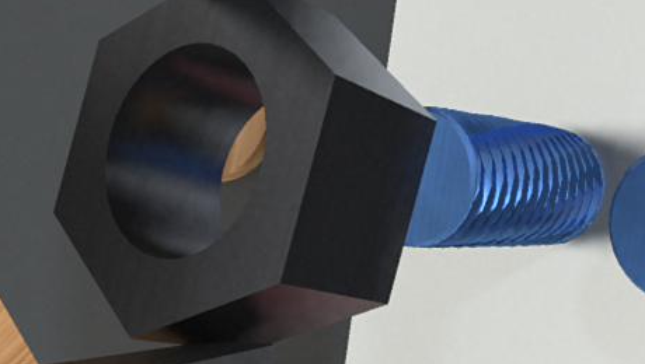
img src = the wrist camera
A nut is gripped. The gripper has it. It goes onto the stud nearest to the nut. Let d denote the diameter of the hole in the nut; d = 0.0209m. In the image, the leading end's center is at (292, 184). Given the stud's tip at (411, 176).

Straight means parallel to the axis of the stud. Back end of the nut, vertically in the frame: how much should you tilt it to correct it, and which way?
9°, down
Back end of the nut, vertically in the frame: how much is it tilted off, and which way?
9°, up
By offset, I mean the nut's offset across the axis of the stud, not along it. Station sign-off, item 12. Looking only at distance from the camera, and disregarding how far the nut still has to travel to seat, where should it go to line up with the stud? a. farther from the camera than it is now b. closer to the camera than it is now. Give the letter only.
a
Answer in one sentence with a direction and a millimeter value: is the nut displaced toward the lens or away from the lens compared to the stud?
It is displaced 7.3 mm toward the lens.
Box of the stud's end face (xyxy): [357, 110, 470, 243]
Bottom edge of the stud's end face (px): (407, 243)
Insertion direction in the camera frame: [0.61, -0.01, 0.79]
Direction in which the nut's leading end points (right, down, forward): [0.60, 0.16, 0.78]
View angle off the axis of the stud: 33°
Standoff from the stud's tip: 34.4 mm
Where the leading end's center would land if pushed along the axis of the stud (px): (457, 192)
